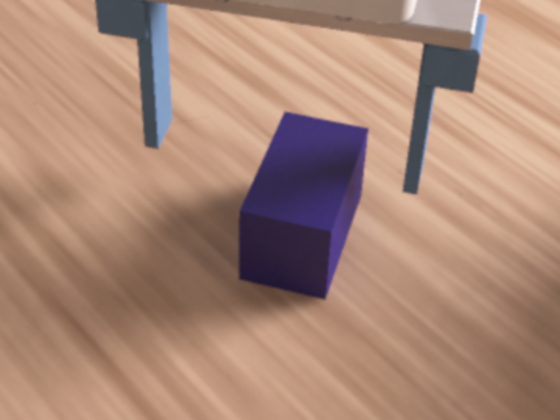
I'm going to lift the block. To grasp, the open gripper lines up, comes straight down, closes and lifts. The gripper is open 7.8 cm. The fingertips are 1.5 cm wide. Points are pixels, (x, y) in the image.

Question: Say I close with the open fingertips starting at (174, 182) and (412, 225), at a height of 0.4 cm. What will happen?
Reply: It's held firmly, and lifts cleanly.
